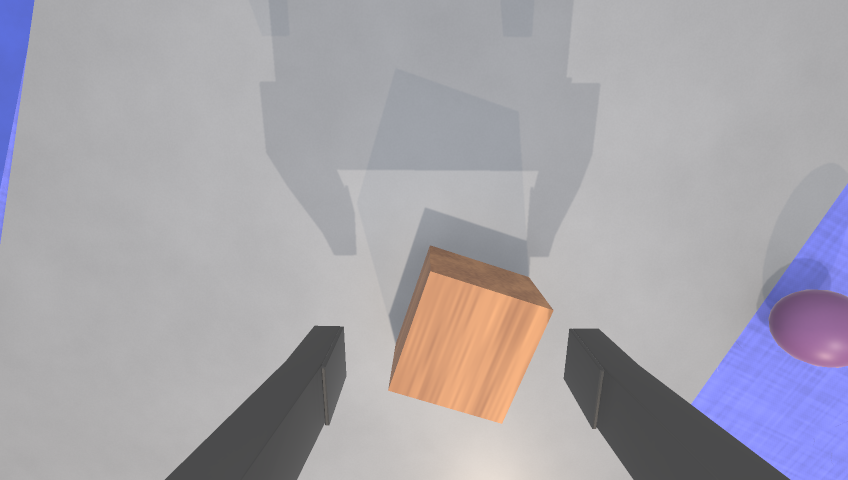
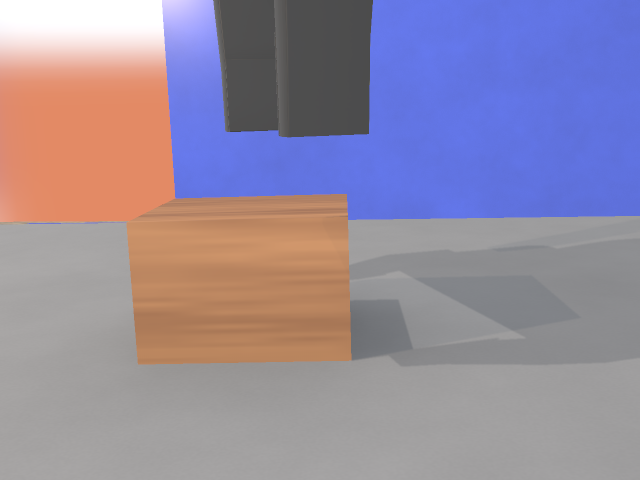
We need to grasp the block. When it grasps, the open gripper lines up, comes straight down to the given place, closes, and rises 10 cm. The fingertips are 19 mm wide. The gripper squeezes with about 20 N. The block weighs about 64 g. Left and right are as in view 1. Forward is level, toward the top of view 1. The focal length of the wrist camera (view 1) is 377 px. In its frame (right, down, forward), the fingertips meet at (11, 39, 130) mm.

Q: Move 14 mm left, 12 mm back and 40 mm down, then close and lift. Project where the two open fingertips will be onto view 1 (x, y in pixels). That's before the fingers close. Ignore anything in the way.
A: (334, 327) and (501, 329)

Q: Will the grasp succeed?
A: No
